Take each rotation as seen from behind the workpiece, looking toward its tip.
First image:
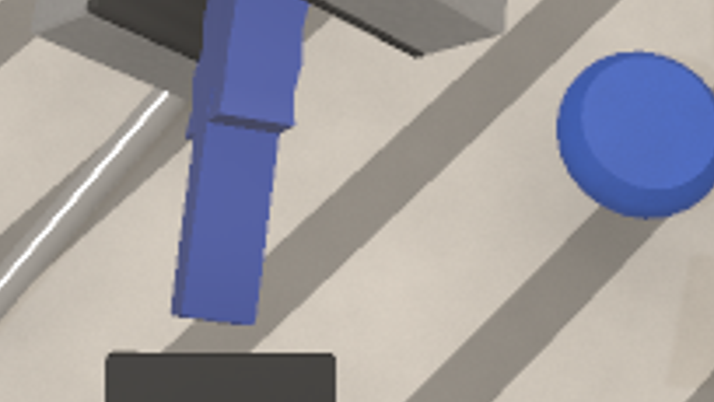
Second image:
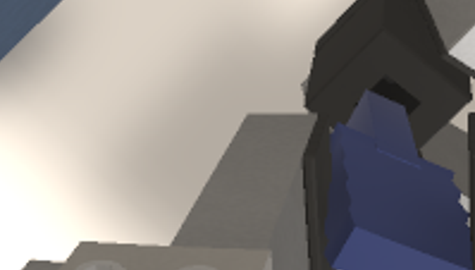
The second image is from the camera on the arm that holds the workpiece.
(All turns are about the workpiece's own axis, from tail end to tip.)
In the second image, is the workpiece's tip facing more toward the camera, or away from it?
away
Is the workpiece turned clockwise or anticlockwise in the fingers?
clockwise
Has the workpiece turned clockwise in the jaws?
yes
